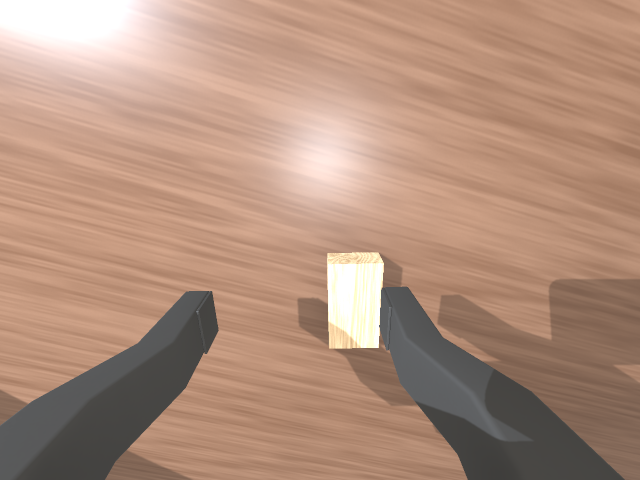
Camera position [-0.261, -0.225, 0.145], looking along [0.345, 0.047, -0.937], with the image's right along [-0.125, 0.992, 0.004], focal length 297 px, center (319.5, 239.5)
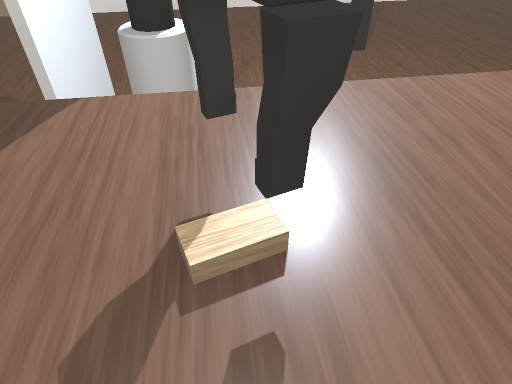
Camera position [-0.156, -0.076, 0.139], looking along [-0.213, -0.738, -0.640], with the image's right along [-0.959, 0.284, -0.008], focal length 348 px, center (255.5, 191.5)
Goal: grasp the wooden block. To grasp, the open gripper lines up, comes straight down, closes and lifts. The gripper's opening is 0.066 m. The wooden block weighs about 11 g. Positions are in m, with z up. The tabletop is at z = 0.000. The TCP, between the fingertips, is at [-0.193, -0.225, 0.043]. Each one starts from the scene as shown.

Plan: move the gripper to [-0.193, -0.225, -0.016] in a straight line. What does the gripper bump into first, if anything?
The wooden block

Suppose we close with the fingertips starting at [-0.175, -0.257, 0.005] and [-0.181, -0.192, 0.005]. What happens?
A finger hits the wooden block on the way in.
